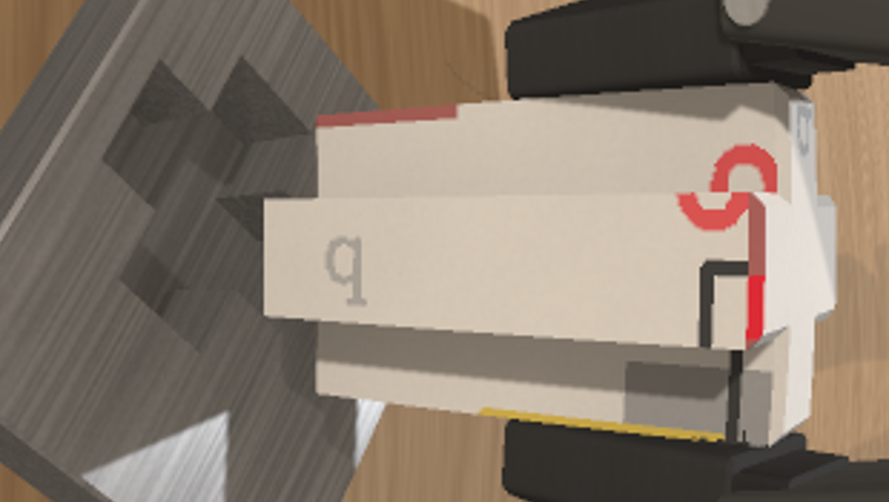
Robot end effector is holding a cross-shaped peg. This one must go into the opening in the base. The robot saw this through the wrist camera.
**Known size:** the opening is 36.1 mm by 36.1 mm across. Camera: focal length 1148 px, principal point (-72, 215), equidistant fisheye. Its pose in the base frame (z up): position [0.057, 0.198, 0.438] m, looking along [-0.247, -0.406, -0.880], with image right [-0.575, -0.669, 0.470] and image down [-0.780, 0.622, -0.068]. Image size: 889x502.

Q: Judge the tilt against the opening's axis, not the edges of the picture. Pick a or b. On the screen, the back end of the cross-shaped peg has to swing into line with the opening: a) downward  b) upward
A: b
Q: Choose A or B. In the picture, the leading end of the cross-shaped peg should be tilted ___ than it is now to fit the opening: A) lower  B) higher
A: A
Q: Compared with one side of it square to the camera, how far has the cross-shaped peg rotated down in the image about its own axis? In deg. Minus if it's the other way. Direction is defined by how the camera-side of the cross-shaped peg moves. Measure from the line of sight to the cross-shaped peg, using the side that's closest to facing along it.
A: 3
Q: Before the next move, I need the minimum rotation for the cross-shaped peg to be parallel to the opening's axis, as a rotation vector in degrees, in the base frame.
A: [-1, 6, 0]
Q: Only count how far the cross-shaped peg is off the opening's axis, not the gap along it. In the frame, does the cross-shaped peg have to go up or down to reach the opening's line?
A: It has to go up in the frame.
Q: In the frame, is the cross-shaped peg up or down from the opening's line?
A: It's down from the line in the frame.
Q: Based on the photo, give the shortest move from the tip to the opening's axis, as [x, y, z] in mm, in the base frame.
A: [11.7, 2.8, 0.0]
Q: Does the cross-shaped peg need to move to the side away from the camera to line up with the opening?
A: No
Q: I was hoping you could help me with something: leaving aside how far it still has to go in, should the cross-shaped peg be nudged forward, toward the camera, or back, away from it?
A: forward
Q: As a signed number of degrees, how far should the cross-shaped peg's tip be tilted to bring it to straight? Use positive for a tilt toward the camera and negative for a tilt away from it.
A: -4°
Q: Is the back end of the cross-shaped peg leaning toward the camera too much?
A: No
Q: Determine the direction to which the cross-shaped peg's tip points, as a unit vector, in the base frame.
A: [0.10, 0.02, -1.00]
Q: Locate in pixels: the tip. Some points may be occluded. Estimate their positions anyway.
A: (343, 253)
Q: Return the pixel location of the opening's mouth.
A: (223, 200)
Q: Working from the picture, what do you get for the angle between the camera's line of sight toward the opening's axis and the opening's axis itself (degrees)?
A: 43
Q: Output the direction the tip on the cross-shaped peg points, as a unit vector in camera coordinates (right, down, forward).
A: [-0.54, 0.00, 0.84]
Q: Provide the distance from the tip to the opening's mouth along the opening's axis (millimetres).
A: 11.6
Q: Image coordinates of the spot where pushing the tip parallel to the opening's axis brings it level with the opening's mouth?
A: (277, 257)
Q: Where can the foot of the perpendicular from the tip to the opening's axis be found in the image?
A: (288, 192)
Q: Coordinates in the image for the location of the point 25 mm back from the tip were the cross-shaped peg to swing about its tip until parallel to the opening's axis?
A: (509, 242)
